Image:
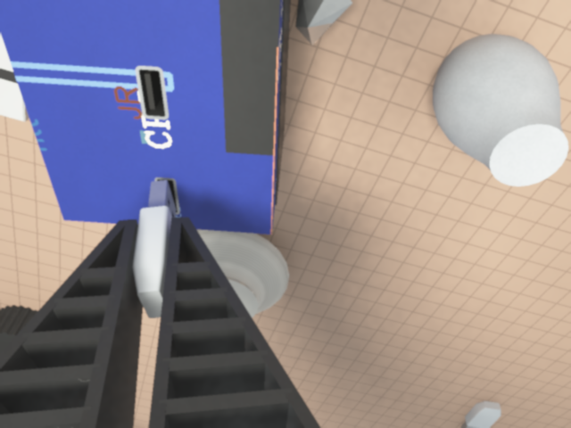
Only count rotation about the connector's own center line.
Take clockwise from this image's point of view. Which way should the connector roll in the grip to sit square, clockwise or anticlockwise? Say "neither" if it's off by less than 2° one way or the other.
clockwise
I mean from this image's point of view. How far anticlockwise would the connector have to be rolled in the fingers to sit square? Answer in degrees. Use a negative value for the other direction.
-5.1
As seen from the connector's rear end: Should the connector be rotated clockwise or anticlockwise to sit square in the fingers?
clockwise
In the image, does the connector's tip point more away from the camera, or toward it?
away
